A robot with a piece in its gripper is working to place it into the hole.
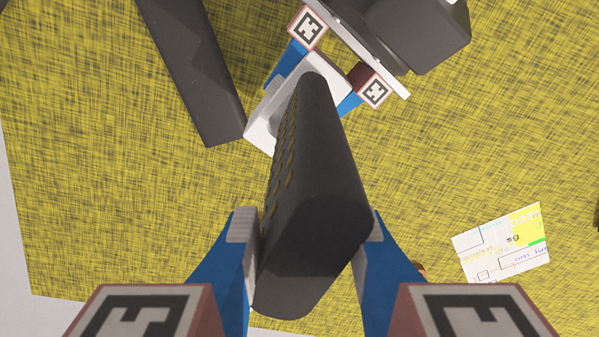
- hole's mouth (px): [297, 111]
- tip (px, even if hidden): [302, 108]
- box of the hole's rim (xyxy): [266, 76, 329, 141]
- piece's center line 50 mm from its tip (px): [302, 138]
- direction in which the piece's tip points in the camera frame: [0.02, -0.51, 0.86]
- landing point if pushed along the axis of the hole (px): [302, 106]
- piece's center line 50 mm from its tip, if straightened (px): [303, 142]
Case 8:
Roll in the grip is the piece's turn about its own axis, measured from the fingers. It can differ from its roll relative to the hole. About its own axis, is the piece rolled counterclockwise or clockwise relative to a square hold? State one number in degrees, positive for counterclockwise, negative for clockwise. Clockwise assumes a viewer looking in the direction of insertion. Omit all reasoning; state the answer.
-25
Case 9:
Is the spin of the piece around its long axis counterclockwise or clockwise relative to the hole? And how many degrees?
counterclockwise, 16 degrees
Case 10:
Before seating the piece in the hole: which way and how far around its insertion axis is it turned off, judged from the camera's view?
counterclockwise 16°
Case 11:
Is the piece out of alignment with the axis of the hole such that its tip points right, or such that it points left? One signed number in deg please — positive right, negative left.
1
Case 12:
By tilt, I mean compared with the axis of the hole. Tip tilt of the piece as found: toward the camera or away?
As found, the tip is tilted 2° away from the camera.
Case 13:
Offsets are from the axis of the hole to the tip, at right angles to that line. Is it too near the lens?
Yes
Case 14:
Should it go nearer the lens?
No
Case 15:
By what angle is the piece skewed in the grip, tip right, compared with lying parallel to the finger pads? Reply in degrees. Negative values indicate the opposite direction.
0
